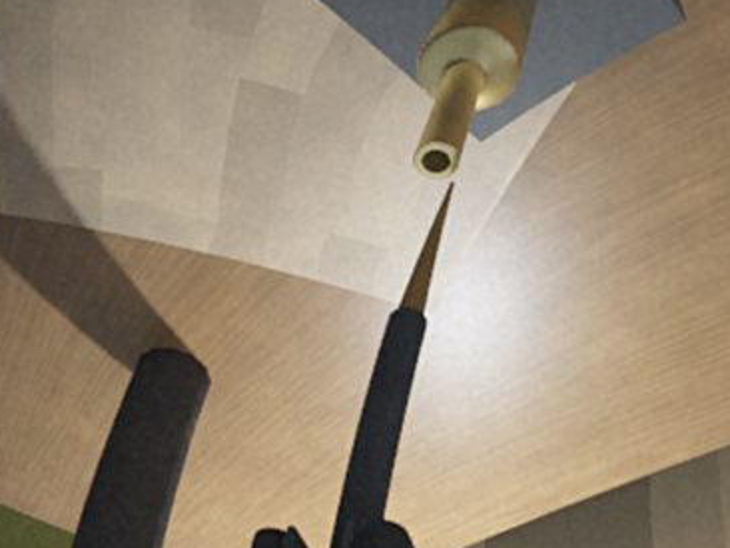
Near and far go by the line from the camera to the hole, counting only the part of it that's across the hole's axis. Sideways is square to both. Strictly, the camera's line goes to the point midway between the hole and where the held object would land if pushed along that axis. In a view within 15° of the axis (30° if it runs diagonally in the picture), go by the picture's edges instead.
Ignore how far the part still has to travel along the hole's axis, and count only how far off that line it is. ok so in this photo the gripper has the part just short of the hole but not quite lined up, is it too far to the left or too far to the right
too far to the right
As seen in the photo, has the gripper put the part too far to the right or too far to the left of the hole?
It has put it too far to the right.
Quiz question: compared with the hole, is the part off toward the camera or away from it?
Away from it
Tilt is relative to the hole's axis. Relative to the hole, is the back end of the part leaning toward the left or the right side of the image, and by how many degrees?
Toward the left side, 3 degrees
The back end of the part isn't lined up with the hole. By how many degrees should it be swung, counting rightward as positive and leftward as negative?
+3°
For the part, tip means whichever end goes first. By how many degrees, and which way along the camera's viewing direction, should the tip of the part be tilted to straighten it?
2° away from the camera
